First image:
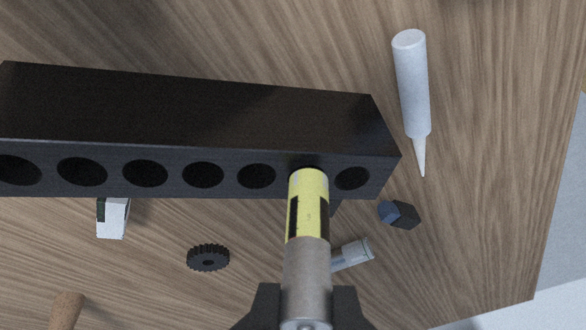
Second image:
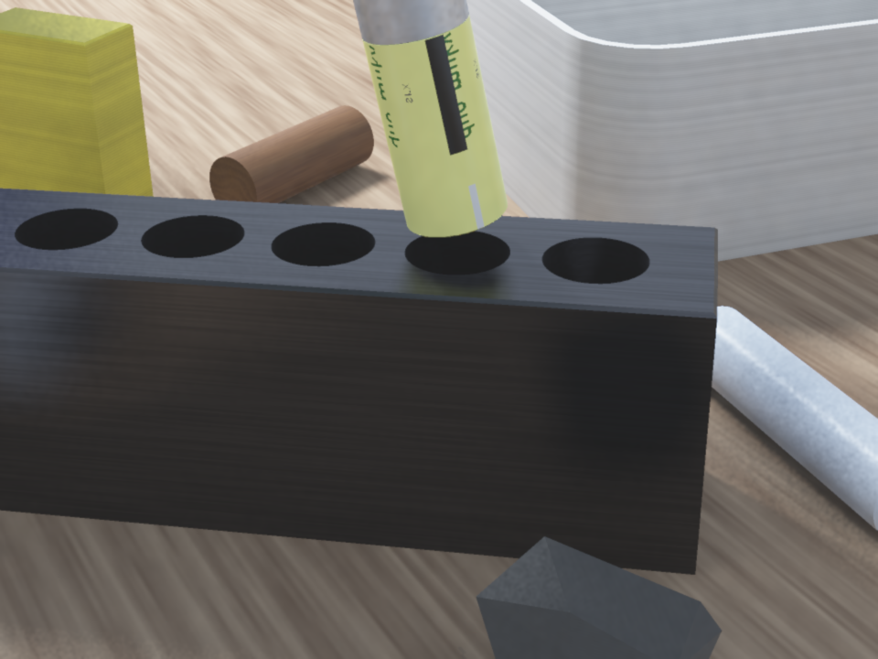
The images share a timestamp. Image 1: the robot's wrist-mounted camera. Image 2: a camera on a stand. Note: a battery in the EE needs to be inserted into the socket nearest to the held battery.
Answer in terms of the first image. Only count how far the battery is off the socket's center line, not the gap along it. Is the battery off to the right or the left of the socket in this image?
The right

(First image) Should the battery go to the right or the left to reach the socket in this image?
The left

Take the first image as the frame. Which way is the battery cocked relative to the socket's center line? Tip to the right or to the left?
Right

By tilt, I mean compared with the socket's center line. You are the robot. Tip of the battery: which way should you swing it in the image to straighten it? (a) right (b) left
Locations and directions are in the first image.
b

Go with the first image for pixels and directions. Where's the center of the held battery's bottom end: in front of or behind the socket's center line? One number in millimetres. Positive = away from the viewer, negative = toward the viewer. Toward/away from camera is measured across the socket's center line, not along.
-3.9

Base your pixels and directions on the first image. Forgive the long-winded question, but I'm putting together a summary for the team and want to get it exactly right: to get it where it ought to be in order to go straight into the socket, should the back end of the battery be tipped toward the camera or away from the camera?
Away

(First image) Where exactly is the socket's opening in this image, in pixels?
(306, 177)

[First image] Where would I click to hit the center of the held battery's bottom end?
(308, 180)

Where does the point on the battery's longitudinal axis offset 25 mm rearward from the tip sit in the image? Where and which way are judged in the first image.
(307, 226)

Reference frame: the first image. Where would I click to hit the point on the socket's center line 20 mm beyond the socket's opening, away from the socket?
(313, 211)

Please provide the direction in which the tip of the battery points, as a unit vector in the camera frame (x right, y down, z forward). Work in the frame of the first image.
[0.05, -0.73, 0.68]

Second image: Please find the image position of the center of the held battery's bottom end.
(457, 215)

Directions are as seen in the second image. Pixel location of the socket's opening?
(457, 251)

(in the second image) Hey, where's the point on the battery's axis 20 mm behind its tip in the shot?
(434, 110)

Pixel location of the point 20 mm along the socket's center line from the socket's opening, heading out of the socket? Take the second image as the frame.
(456, 145)

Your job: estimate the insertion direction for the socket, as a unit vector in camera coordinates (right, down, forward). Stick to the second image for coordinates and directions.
[0.02, 0.88, 0.48]

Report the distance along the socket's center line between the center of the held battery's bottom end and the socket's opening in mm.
5.3 mm

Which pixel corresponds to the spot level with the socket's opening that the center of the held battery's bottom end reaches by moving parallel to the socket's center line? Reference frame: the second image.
(457, 242)

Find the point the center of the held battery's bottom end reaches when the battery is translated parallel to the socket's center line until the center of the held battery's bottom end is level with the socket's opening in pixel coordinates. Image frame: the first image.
(306, 172)

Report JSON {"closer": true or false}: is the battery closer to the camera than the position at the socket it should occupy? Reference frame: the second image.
{"closer": false}

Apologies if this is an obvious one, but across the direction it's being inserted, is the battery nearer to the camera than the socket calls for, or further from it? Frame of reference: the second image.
further

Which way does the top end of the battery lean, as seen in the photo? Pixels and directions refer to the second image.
Left

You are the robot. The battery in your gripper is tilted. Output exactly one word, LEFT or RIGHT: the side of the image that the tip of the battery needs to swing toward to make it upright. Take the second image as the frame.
LEFT
